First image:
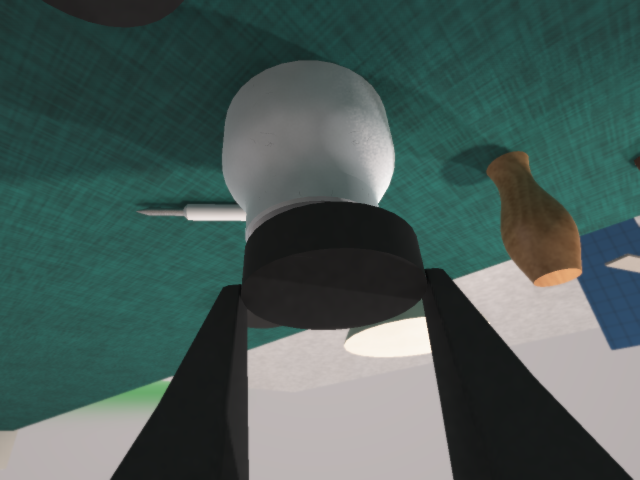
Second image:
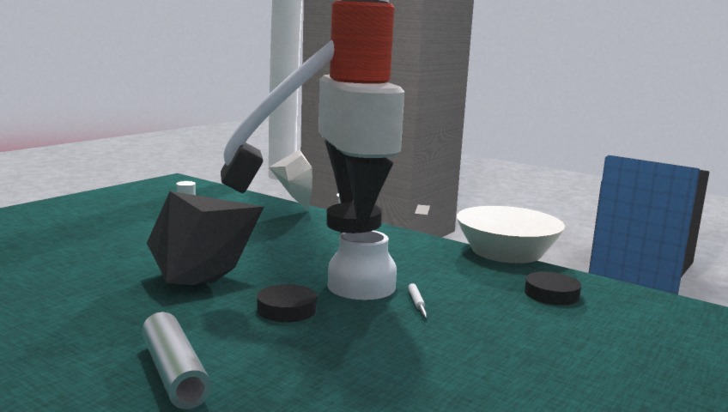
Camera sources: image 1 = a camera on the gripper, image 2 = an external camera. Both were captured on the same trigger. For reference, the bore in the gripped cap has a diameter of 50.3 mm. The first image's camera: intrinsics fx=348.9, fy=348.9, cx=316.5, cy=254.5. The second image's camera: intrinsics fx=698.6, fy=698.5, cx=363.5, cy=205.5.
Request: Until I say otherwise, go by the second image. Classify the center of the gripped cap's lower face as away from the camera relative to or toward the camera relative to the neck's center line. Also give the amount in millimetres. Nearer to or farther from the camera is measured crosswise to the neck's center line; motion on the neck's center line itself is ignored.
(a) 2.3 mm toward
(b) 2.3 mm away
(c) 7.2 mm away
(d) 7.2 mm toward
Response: b
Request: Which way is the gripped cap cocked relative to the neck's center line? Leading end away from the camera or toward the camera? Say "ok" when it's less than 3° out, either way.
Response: ok
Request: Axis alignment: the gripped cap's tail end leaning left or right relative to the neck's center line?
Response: left
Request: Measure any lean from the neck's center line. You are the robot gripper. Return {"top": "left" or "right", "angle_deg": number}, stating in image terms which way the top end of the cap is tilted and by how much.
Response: {"top": "left", "angle_deg": 2.4}
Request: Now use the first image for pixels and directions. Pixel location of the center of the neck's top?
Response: [314, 241]
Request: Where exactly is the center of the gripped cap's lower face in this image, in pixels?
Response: [330, 257]
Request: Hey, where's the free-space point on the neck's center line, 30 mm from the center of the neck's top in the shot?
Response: [320, 323]
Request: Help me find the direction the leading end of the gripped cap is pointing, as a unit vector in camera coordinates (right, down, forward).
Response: [-0.04, -0.85, 0.53]
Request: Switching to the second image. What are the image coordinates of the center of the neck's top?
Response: [363, 236]
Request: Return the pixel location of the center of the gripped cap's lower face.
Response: [354, 224]
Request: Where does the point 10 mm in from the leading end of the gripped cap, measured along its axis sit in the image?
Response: [354, 214]
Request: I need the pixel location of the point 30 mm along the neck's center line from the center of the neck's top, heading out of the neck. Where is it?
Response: [365, 207]
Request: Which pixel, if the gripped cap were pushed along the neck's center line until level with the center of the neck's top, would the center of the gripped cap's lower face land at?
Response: [353, 235]
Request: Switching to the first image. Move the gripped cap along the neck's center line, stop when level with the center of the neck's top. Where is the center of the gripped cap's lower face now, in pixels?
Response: [327, 226]
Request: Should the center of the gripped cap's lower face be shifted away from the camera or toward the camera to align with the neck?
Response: away
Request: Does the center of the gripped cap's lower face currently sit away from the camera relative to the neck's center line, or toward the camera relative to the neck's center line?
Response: toward
